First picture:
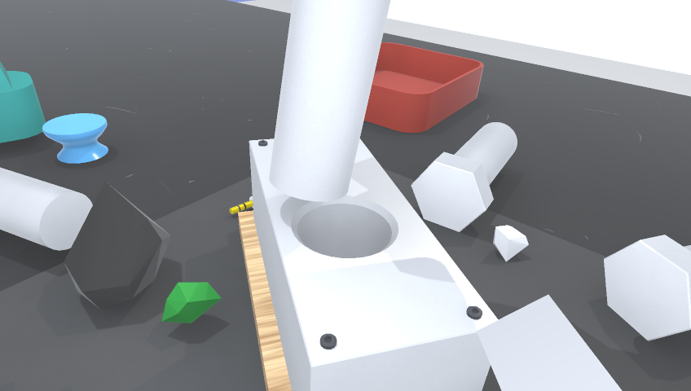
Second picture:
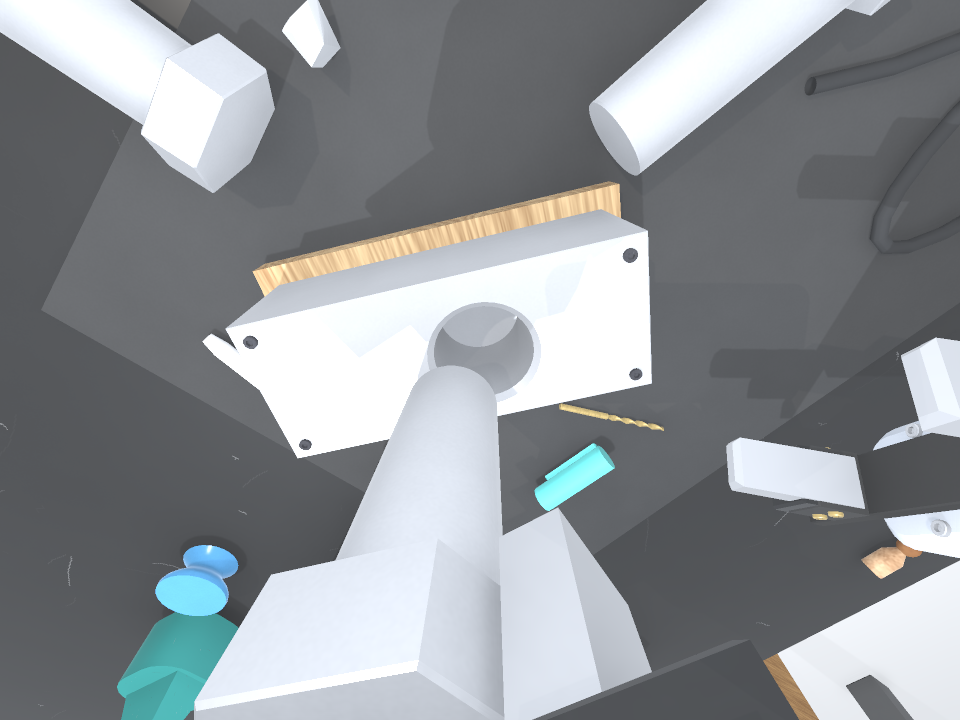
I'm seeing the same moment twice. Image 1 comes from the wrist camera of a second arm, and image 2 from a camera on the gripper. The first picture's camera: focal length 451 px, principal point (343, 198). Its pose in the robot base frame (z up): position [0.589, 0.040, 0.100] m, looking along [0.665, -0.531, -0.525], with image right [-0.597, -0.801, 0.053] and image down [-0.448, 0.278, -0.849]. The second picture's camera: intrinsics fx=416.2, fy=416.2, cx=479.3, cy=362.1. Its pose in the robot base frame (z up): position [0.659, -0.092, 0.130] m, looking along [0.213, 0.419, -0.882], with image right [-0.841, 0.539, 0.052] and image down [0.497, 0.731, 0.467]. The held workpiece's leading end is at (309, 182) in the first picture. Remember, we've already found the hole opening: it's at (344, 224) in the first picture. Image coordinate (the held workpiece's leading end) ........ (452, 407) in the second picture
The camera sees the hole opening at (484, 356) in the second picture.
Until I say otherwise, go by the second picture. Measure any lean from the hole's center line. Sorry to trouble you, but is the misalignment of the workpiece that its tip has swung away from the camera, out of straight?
Yes
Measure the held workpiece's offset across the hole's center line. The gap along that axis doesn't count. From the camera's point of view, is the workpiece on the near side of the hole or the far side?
The far side.
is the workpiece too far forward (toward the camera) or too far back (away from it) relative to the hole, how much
too far back, 11.6 mm
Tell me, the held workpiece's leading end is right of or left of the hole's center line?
left
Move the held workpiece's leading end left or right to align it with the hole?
right
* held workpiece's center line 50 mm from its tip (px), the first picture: (336, 28)
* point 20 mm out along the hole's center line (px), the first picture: (348, 171)
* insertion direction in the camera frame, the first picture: [-0.05, 0.85, 0.53]
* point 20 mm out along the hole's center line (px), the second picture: (489, 390)
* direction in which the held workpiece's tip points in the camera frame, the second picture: [0.02, -0.33, 0.94]
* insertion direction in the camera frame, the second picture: [-0.05, -0.47, 0.88]
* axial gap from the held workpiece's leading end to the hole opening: 10.1 mm
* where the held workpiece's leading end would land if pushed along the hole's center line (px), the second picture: (452, 390)
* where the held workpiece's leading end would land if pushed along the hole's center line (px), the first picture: (308, 207)
